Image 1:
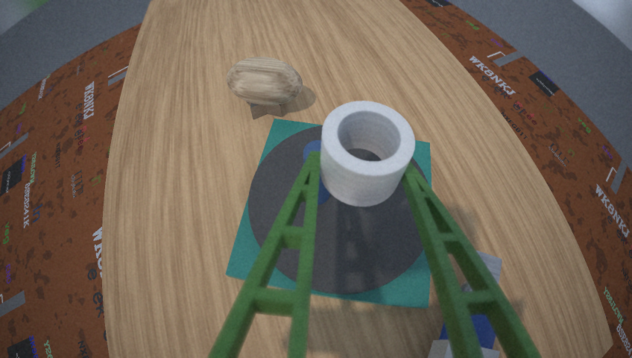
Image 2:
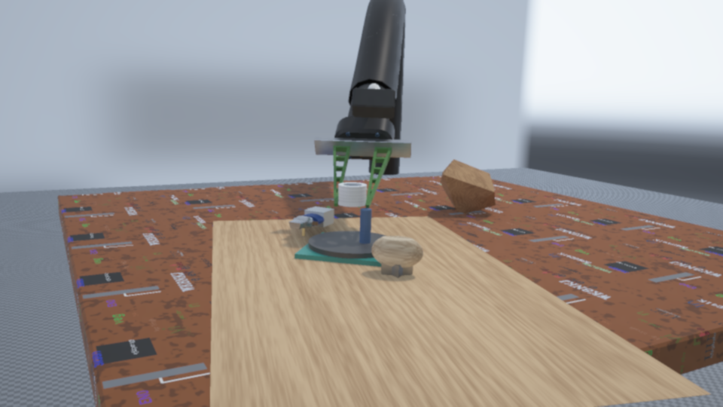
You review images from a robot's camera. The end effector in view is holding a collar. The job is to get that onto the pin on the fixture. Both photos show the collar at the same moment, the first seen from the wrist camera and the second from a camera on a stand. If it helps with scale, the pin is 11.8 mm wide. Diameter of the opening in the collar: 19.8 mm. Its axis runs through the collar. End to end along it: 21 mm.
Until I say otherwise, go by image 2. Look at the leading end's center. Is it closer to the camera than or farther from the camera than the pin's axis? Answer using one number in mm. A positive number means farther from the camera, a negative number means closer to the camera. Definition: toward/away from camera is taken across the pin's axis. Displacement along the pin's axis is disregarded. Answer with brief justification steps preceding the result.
Image 2: leading end at (352, 204), pin at (366, 209)
Image 1: leading end at (359, 170), pin at (318, 152)
Let g be the gap along the axis, d the offset away from image 2's camera, and s the offset to the right in image 2
s ≈ -14.5 mm
In image 2 it looks 4.6 mm out along the axis: 0.98 g + 0.2 d = 4.6
In image 1 it looks -6.1 mm out along the axis: 0.58 g - 0.81 d - 0.06 s = -6.1
Solving: g = 2.6 mm, d = 10.4 mm
Answer: 10.4
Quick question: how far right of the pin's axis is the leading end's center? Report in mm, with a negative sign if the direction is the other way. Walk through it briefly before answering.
Leading end at (352, 204), pin at (366, 209)
Gap along the axis ≈ 2.6 mm
Pushed straight on, it lands at (352, 206)
Its miss has a component of 14.0 px left
Scale that way ≈ 0.97 px/mm
Offset = 14.0 / 0.97 = 14.4 mm
Answer: -14.4
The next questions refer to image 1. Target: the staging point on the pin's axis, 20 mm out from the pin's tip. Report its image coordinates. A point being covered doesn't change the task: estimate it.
(319, 117)
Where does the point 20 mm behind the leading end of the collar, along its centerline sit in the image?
(369, 136)
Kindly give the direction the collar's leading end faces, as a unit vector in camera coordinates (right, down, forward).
[-0.02, 0.52, 0.86]
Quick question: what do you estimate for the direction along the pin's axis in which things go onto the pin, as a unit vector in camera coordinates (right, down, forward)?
[-0.01, 0.52, 0.86]
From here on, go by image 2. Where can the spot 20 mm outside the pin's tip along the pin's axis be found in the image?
(366, 190)
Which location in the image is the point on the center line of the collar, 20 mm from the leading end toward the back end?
(352, 185)
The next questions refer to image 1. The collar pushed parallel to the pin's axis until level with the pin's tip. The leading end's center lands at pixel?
(358, 174)
